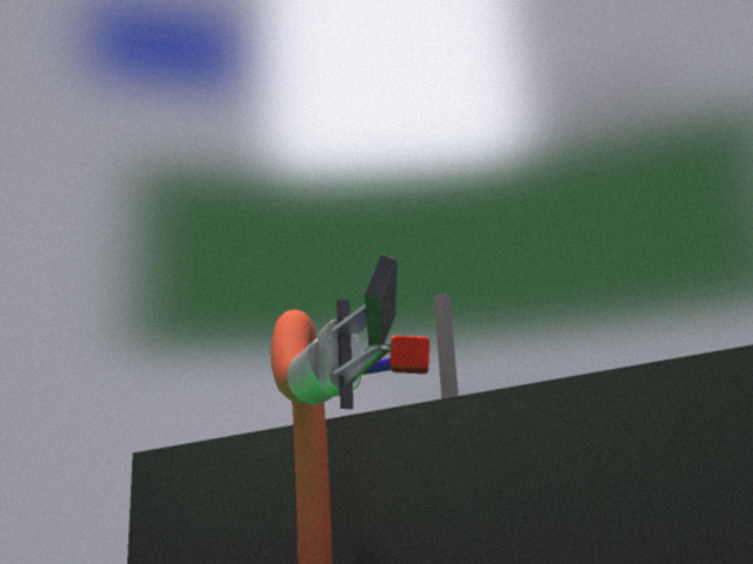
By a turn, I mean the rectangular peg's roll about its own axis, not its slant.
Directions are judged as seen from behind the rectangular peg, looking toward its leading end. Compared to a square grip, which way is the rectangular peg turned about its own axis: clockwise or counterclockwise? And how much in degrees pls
counterclockwise, 24°
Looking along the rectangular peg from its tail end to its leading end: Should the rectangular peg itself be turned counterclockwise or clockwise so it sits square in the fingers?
clockwise
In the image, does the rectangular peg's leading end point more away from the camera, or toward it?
toward
